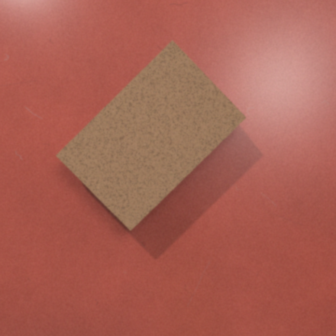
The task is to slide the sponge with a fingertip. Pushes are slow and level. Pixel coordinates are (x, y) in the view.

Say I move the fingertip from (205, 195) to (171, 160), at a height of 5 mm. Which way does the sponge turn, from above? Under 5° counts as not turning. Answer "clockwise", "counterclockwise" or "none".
none
